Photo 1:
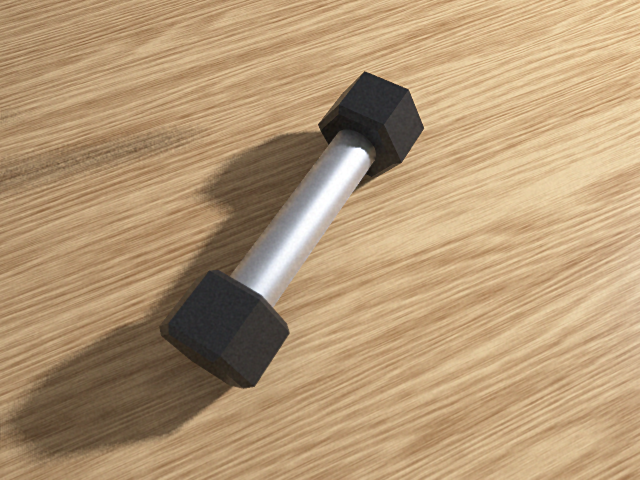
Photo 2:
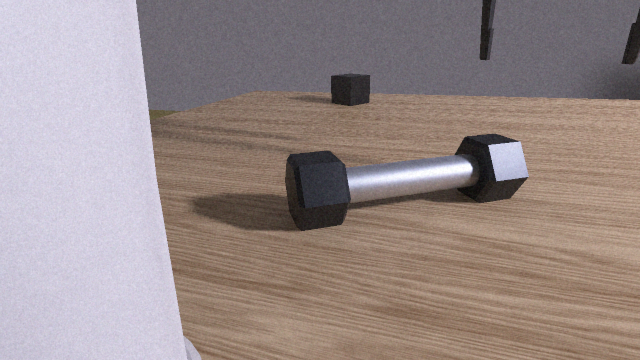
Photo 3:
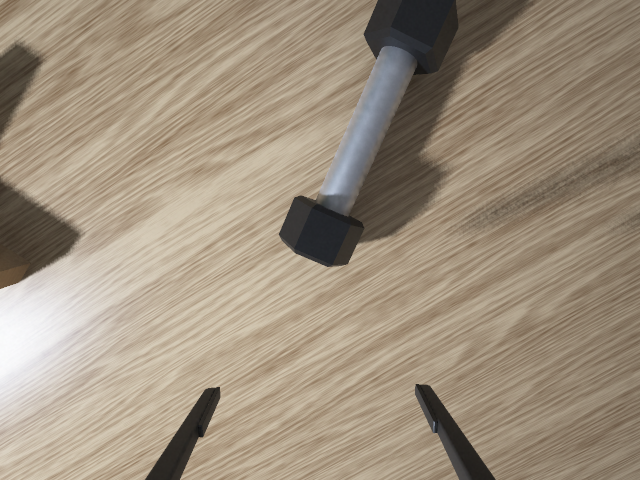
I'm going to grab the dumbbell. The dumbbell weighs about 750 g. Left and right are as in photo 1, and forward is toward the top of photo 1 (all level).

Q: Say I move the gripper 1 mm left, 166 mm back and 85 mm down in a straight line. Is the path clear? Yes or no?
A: No
